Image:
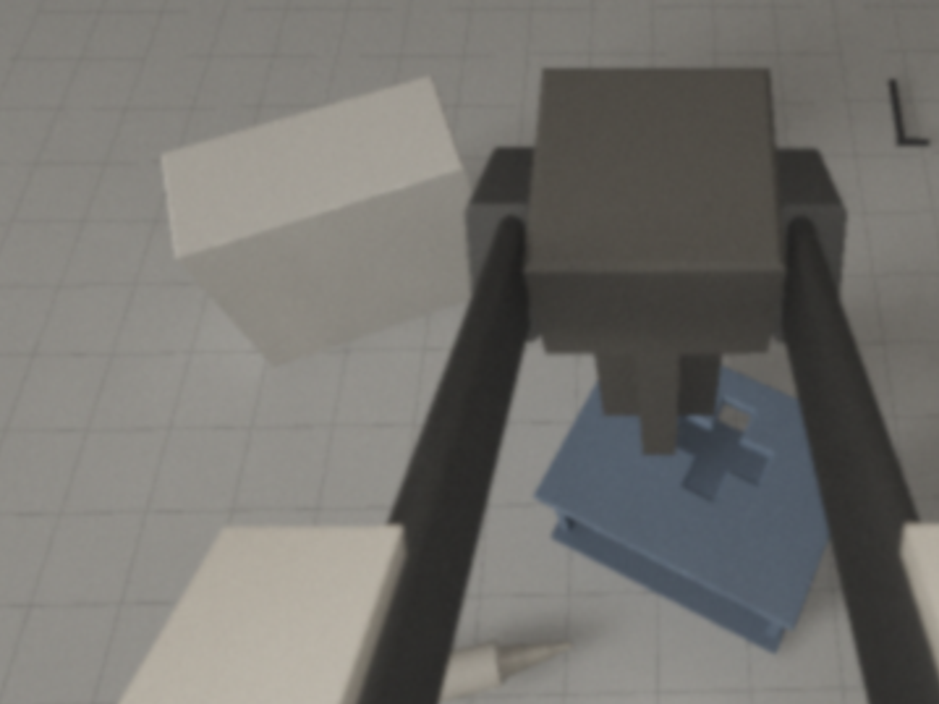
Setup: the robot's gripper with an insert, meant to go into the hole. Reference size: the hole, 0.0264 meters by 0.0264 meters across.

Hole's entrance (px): (720, 447)
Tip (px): (659, 401)
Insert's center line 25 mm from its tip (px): (658, 358)
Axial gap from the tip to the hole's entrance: 45.6 mm
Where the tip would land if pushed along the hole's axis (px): (660, 460)
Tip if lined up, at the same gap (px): (729, 386)
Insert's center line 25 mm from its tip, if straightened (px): (658, 358)
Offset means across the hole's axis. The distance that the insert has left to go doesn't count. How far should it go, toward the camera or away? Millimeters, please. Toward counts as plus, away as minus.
-4.9 mm
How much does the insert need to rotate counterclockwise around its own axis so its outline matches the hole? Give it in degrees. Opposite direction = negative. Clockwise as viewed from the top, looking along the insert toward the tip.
-26
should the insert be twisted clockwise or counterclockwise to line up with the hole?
clockwise
